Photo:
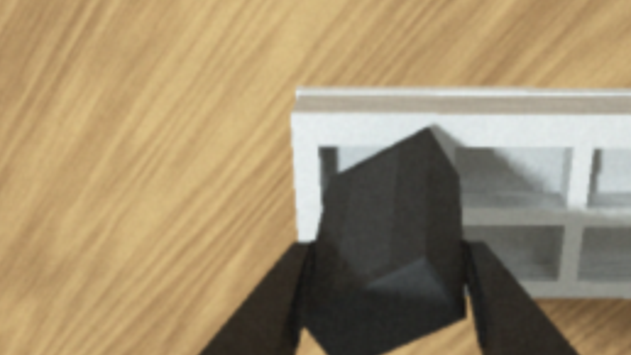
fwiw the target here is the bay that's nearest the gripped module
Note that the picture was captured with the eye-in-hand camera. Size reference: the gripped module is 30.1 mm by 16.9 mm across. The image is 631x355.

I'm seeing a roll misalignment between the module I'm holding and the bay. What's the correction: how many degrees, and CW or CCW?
31° CW

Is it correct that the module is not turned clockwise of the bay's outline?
Yes

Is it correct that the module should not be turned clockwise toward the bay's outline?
No

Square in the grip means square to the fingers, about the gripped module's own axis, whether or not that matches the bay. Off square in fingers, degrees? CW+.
-31°

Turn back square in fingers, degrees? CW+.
+31°

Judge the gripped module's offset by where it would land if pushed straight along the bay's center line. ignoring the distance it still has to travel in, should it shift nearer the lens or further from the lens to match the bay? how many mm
further from the lens, 1.7 mm

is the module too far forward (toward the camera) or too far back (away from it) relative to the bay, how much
too far forward, 1.7 mm

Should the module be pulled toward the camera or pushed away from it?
pushed

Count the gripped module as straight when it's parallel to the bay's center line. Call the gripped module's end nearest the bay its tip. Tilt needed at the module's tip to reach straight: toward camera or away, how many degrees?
Away, 5°

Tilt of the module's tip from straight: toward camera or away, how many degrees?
Toward, 5°

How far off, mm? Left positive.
-4.6 mm
